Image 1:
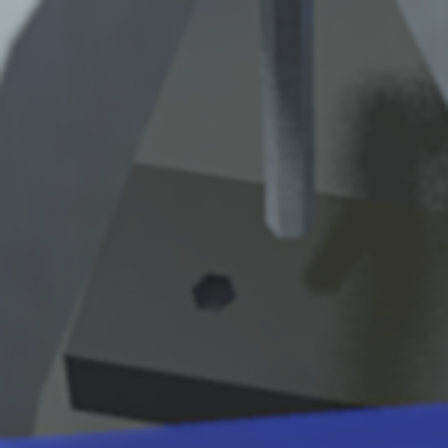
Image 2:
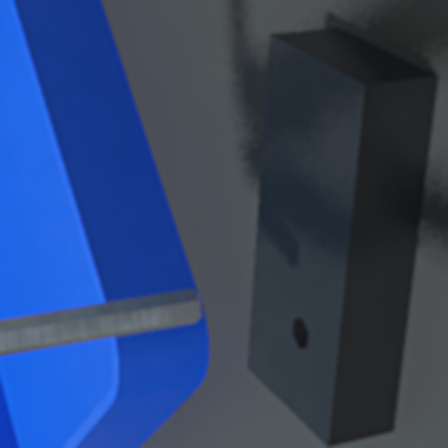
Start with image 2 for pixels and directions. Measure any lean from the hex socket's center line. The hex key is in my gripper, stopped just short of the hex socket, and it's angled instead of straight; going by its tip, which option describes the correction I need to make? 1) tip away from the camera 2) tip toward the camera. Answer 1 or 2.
1
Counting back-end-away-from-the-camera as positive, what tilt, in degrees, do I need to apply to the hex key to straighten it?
-5 degrees
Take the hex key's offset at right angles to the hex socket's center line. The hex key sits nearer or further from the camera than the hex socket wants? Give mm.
Nearer, 6.5 mm.
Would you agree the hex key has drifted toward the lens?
Yes
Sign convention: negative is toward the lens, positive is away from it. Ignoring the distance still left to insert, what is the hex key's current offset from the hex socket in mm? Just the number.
-6.5
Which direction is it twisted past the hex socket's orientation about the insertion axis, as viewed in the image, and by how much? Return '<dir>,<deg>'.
counterclockwise,14
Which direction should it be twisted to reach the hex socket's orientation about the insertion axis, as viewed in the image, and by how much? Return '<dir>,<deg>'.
clockwise,14
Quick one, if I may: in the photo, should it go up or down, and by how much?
Down, 6.9 mm
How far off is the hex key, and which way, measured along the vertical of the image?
6.9 mm toward the top
